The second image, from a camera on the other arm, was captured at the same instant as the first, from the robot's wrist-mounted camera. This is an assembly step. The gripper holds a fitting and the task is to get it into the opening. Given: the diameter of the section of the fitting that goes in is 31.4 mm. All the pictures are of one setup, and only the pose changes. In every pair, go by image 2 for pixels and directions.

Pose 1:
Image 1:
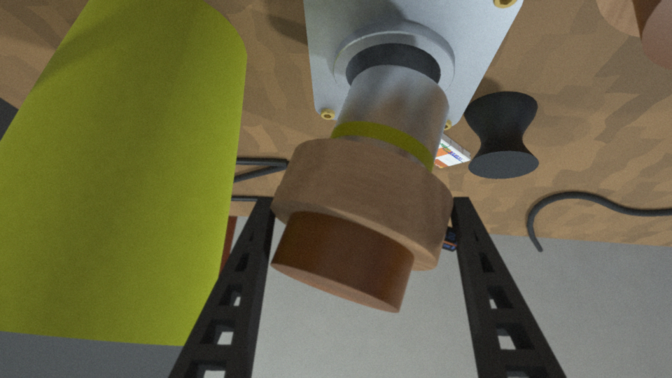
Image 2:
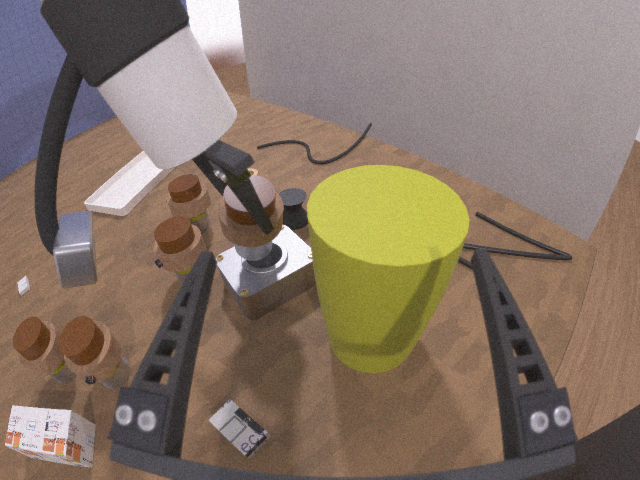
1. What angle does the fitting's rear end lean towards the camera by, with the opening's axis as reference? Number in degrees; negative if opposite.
12
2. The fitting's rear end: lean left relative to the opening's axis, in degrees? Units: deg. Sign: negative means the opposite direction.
-5
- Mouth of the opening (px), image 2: [264, 254]
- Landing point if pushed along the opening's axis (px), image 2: [256, 256]

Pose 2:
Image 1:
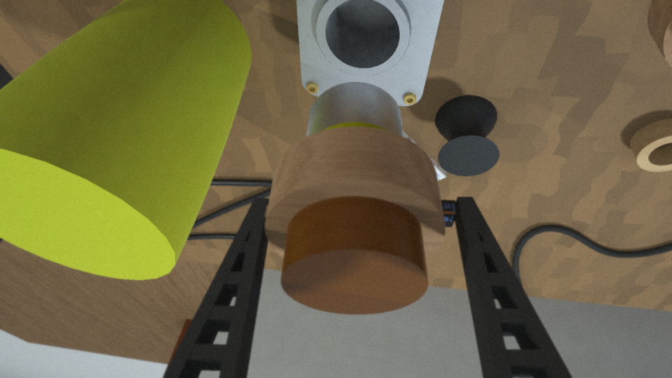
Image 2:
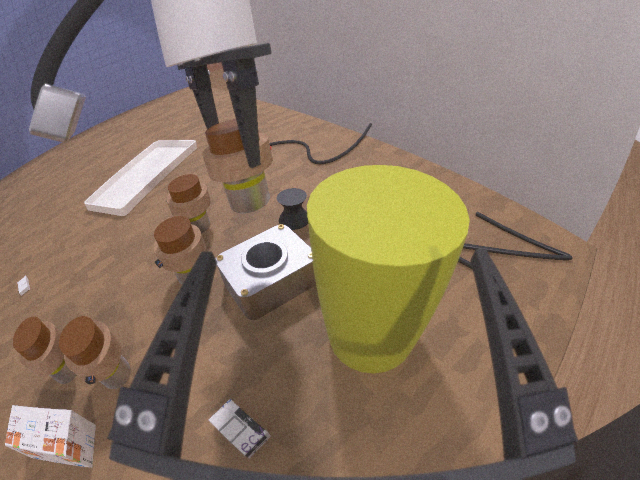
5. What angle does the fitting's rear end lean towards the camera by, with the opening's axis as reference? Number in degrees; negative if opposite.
-7
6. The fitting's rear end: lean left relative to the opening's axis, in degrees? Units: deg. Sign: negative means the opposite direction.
3
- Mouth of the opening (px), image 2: [264, 254]
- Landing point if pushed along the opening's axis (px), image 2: [261, 252]
